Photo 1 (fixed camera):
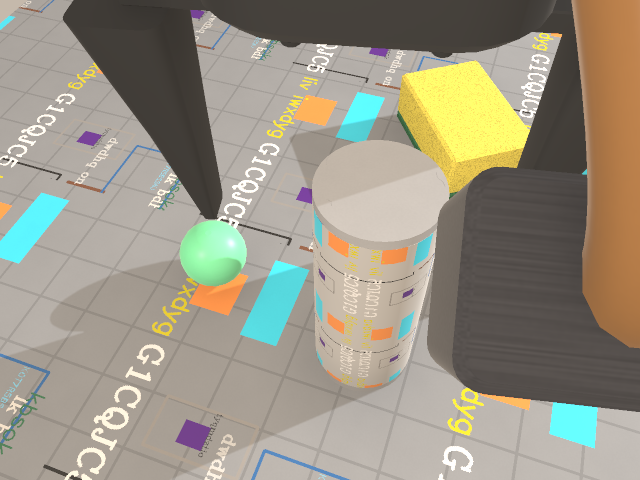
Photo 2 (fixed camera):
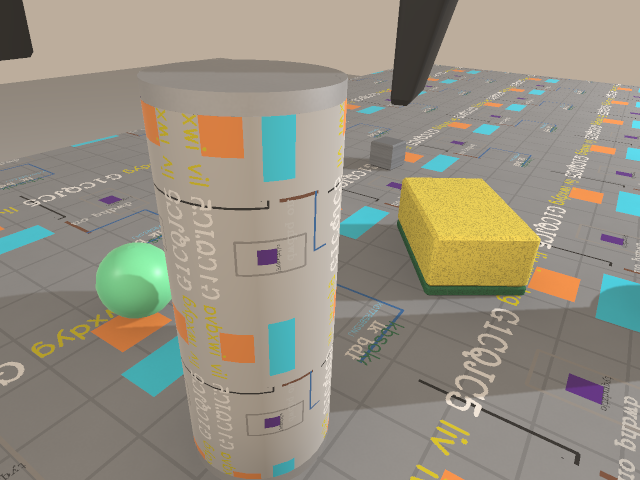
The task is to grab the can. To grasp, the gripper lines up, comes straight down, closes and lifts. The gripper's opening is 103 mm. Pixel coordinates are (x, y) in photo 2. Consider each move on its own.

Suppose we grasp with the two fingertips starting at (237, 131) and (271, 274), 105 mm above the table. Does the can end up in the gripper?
Yes.

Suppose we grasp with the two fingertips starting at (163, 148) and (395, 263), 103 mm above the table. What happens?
It's held firmly, and lifts cleanly.

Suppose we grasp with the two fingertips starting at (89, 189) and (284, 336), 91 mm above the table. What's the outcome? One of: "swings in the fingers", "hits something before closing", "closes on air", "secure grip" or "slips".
slips

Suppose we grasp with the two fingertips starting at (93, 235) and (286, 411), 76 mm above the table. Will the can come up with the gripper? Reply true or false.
false

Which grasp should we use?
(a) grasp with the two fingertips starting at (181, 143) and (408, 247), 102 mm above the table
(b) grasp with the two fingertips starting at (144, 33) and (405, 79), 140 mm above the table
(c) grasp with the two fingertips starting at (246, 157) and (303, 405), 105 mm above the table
(a)

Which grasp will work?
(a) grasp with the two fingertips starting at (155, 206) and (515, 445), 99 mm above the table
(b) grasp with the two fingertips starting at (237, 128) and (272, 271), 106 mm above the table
(b)

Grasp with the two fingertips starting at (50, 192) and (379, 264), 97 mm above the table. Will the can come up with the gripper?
No

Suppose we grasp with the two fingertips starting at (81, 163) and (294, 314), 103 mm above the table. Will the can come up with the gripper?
No.

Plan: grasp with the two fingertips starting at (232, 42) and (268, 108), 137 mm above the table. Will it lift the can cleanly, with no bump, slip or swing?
No
